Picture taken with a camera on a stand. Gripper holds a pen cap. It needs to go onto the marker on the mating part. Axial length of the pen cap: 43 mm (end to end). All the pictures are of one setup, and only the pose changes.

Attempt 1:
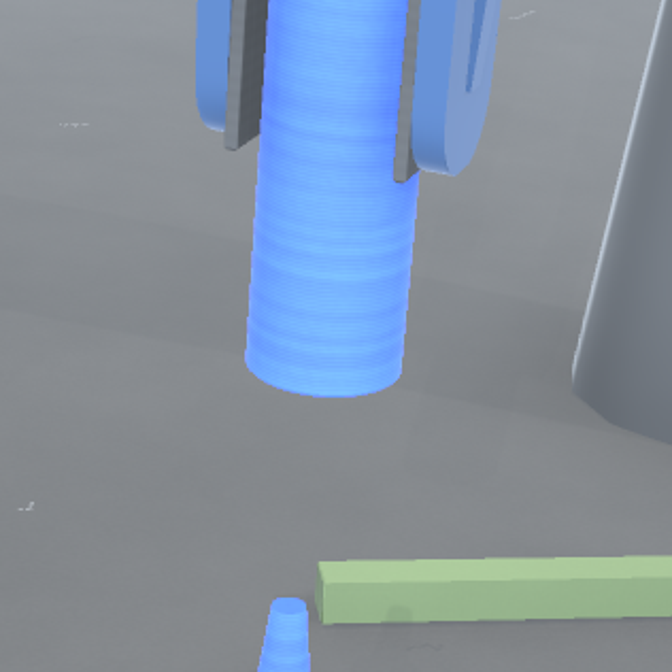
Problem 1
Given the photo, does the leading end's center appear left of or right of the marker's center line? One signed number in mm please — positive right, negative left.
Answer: 1.6
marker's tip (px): [289, 605]
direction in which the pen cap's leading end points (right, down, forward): [-0.10, 0.91, 0.39]

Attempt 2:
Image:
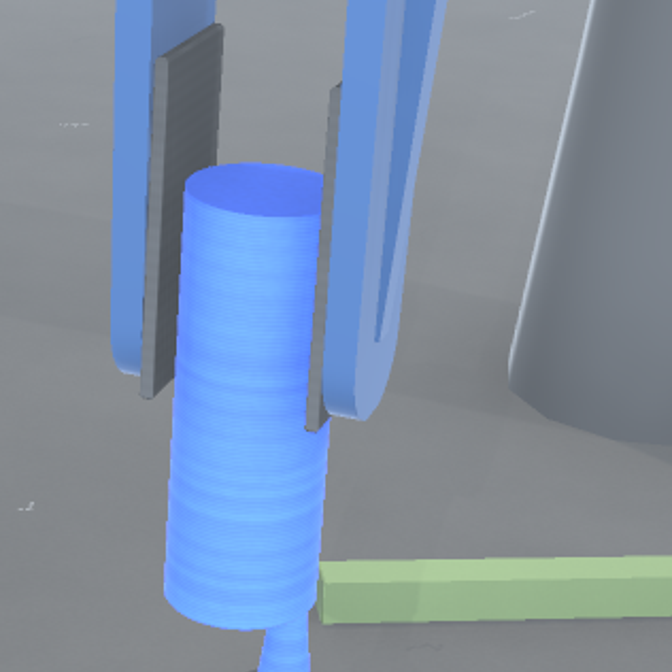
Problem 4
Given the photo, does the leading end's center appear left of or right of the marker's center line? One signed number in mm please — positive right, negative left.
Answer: -5.0
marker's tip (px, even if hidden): [289, 605]
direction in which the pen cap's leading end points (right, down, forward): [-0.10, 0.91, 0.39]
